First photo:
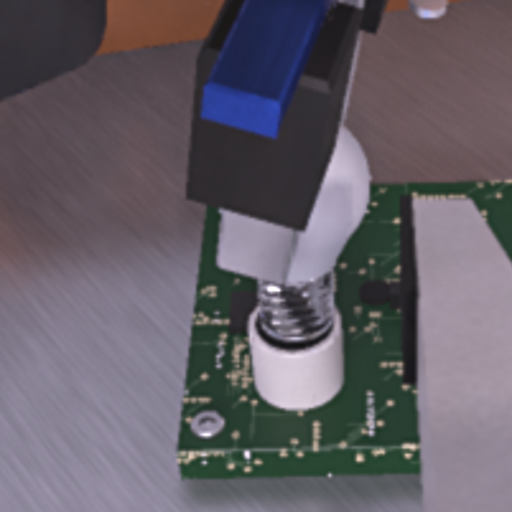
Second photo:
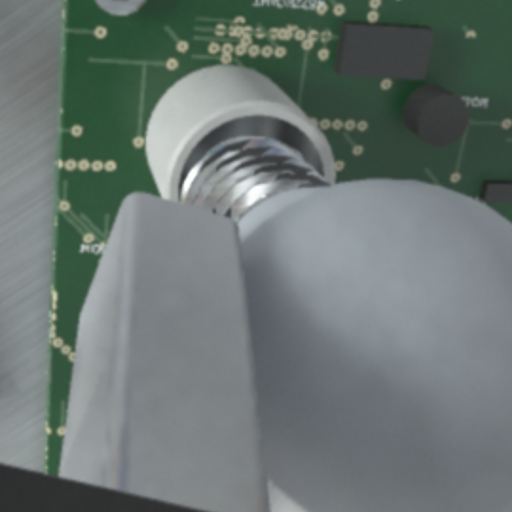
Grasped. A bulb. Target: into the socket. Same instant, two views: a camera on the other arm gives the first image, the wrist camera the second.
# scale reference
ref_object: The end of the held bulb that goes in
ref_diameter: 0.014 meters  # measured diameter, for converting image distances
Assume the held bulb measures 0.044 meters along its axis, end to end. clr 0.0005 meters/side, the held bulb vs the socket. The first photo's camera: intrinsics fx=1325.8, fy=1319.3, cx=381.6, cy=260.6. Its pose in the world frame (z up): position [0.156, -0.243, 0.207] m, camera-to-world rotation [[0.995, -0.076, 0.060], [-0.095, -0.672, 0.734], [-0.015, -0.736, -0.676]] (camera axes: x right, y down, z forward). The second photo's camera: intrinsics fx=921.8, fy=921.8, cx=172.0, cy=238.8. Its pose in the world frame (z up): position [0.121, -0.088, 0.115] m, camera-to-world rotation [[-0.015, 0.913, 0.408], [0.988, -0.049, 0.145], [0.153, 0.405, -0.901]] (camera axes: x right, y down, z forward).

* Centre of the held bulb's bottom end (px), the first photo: (297, 319)
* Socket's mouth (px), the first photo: (294, 322)
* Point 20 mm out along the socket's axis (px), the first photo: (288, 243)
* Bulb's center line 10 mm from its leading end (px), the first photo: (295, 277)
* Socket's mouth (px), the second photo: (251, 187)
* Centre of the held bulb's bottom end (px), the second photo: (244, 198)
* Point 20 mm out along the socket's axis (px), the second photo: (309, 275)
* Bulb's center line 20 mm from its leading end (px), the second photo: (323, 297)
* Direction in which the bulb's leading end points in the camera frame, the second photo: [-0.25, -0.43, 0.87]
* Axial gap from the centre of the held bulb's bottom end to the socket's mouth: 2 mm
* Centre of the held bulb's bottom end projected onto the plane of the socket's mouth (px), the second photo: (240, 192)
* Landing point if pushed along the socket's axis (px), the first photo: (297, 326)
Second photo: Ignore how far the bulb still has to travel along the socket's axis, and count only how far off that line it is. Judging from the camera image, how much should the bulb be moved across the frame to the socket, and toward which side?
1 mm toward the right
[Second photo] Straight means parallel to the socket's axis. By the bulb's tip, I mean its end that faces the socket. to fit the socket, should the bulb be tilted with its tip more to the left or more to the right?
right
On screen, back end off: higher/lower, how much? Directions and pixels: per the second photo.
Lower, 2°
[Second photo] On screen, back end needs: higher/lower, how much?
Higher, 2°
